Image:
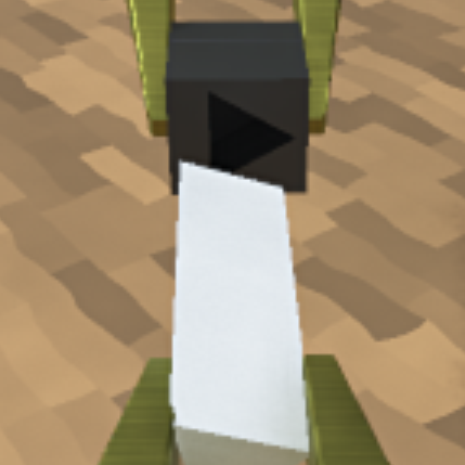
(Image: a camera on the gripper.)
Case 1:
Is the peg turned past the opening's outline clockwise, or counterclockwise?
counterclockwise
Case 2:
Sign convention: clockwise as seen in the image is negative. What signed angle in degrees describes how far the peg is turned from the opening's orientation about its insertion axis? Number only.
13
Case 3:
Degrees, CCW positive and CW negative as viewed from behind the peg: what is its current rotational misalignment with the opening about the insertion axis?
13°
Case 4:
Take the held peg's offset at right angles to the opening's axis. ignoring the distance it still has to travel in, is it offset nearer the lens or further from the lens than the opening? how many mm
further from the lens, 1 mm
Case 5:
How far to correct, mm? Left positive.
-3 mm
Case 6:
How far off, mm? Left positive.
3 mm
